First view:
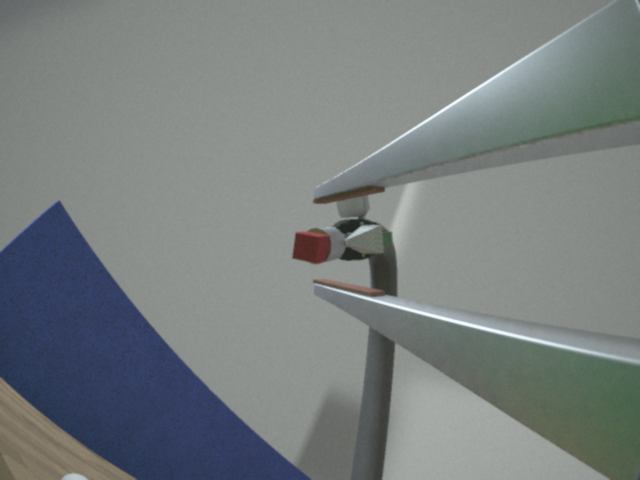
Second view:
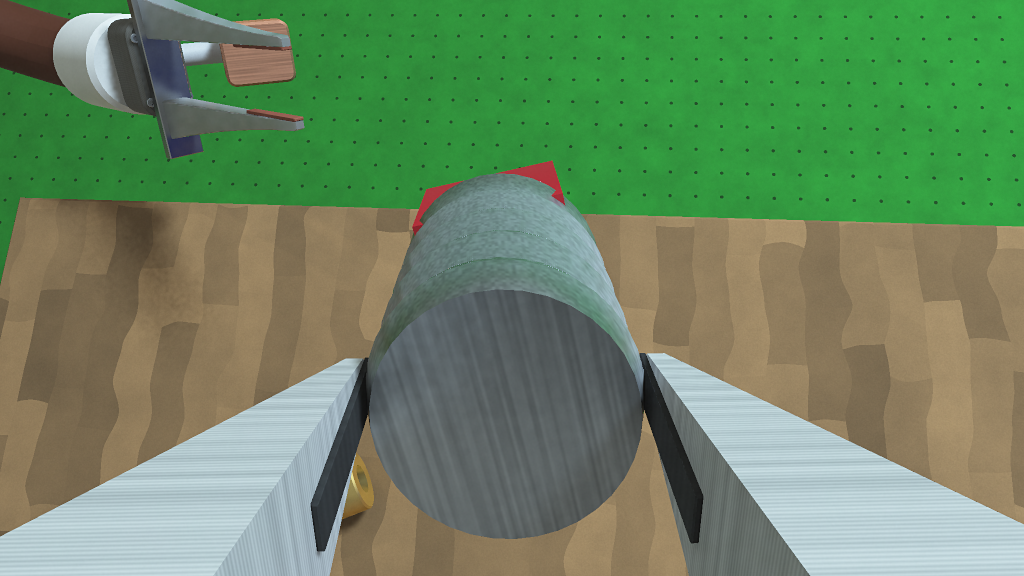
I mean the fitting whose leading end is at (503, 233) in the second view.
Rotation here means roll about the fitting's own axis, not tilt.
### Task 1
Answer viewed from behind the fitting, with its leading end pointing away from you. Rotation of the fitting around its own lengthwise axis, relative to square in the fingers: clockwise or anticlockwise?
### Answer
anticlockwise

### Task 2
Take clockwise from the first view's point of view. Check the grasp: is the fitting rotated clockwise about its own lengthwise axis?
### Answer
yes

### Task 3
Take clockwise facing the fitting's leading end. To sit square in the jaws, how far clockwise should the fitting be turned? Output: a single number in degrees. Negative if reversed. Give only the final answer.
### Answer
-12.2

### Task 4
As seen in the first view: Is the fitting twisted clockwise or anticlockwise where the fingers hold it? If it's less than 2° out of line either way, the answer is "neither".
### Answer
clockwise
